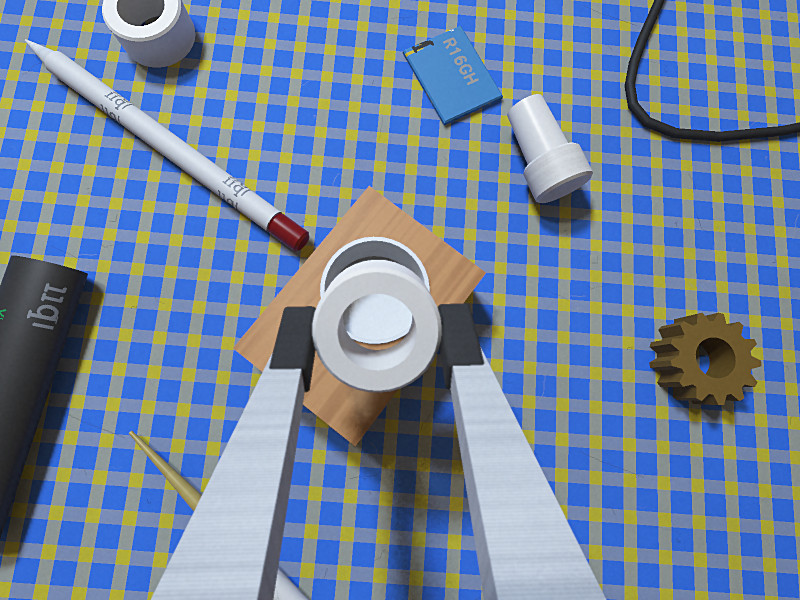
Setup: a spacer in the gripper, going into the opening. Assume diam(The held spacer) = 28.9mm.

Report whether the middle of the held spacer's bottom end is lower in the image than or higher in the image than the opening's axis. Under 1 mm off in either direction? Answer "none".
Lower
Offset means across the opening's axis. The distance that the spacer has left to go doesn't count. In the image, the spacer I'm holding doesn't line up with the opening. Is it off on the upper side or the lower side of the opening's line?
lower
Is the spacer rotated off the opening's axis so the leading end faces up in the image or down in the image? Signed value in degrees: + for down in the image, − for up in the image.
-21.8
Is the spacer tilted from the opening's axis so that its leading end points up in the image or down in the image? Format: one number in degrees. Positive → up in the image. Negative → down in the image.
21.8
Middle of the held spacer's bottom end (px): [377, 316]
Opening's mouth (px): [375, 289]
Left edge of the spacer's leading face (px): [320, 316]
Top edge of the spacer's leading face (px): [377, 259]
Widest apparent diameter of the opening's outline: 101 px
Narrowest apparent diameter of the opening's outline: 98 px
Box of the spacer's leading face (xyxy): [320, 259, 434, 370]
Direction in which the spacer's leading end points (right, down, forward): [-0.02, -0.20, 0.98]
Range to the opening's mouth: 15.5 cm
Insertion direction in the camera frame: [-0.04, 0.18, 0.98]
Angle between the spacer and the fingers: 24.7°
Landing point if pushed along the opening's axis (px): [376, 331]
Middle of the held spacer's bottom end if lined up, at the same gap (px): [375, 265]
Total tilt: 21.8°
